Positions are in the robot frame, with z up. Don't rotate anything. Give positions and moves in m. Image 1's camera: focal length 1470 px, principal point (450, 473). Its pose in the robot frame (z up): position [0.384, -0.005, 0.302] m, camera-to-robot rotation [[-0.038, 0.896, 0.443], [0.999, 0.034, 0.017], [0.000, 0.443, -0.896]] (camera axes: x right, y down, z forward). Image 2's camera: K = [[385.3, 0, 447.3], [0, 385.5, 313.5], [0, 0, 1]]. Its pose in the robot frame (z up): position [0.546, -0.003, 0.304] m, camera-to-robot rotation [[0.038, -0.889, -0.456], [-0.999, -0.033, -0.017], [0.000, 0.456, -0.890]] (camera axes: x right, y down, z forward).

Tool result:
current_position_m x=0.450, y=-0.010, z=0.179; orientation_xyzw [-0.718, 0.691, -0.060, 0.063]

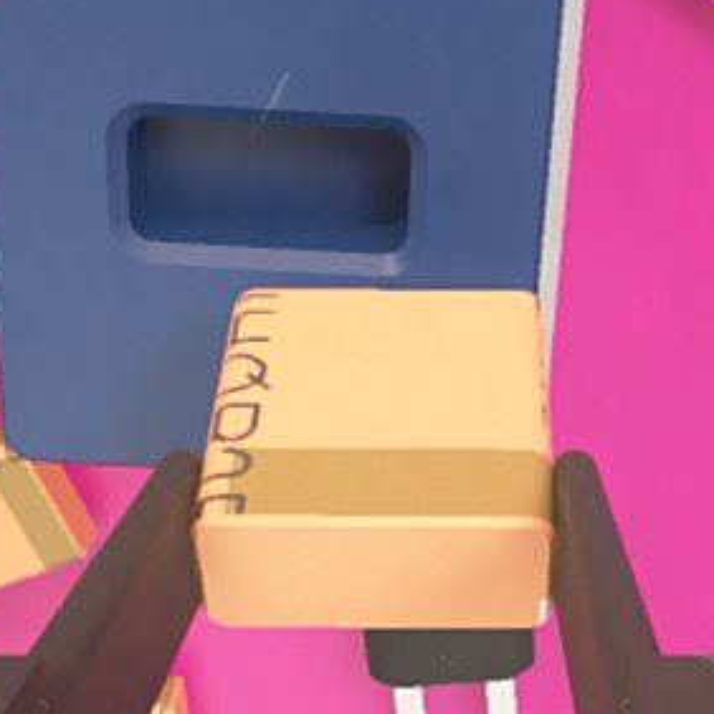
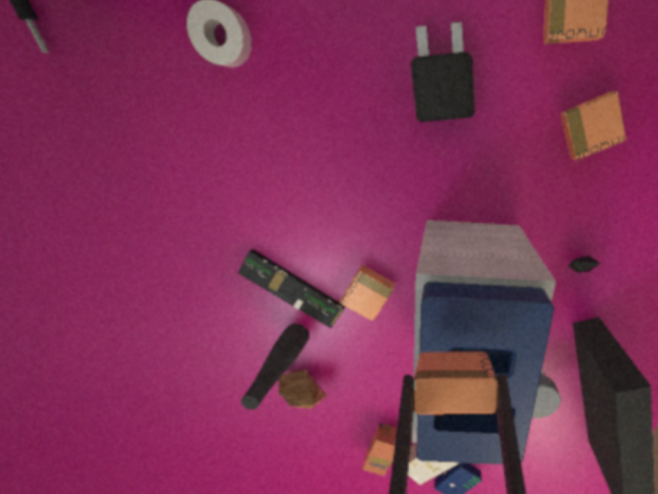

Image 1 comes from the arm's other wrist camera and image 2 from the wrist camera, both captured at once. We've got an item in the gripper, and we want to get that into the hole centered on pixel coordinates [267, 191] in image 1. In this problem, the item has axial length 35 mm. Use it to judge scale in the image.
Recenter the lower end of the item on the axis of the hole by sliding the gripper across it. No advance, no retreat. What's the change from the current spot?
x=-0.011, y=-0.015, z=0.000
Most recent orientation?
[-0.718, 0.691, -0.060, 0.063]
